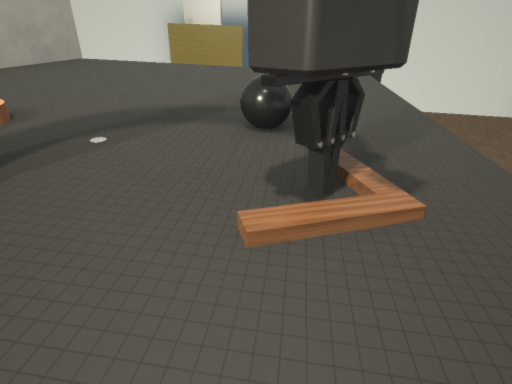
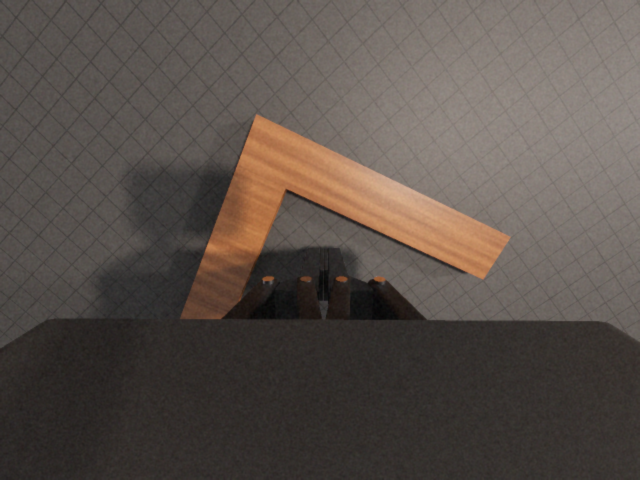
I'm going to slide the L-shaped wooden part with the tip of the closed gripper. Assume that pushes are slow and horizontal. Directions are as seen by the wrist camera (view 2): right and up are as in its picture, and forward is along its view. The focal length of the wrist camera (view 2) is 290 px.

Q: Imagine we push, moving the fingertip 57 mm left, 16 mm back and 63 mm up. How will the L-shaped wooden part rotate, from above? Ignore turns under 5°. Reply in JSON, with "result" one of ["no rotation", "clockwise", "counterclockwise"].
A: {"result": "clockwise"}

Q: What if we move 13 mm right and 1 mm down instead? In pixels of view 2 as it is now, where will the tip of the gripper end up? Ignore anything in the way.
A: (346, 264)
